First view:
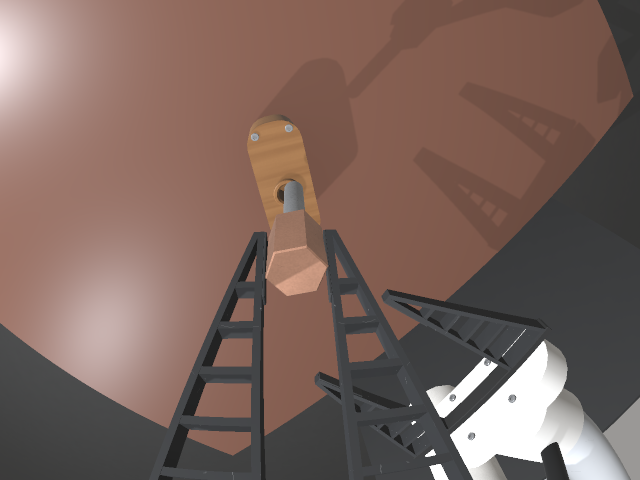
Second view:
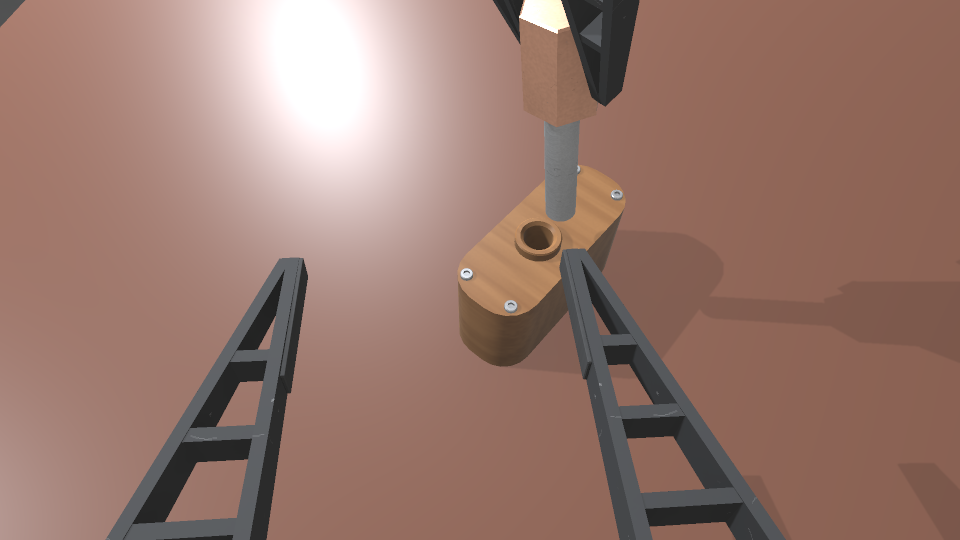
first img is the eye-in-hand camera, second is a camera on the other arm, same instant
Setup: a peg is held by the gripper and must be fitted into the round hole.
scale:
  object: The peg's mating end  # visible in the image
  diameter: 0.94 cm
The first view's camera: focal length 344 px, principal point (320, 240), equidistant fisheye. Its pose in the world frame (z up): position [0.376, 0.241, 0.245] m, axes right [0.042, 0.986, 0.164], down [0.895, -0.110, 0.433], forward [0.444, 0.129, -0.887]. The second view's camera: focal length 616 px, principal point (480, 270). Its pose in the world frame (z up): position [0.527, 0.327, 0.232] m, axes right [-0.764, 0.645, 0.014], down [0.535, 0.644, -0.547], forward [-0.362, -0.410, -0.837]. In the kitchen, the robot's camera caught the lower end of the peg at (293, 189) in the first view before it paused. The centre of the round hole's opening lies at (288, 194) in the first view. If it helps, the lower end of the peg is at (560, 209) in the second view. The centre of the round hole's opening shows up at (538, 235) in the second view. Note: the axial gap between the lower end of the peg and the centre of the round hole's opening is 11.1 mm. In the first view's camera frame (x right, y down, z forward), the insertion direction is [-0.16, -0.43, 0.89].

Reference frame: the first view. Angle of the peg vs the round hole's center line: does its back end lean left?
yes
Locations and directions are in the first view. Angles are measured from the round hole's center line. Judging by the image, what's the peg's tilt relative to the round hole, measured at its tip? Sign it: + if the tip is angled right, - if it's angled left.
6°
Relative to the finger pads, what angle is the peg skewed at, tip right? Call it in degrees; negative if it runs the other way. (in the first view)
0
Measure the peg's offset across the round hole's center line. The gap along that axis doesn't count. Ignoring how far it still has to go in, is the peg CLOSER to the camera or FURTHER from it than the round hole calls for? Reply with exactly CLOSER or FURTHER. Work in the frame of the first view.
CLOSER
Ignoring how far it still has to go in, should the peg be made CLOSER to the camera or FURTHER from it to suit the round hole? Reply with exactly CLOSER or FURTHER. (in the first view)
FURTHER
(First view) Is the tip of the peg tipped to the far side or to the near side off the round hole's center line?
near side
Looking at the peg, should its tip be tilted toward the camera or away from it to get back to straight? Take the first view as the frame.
away
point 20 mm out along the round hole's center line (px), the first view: (291, 207)
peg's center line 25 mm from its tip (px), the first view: (294, 211)
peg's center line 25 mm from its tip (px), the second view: (561, 152)
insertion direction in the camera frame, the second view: [-0.01, 0.55, 0.84]
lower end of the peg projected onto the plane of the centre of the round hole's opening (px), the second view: (556, 231)
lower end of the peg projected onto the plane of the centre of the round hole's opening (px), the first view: (291, 183)
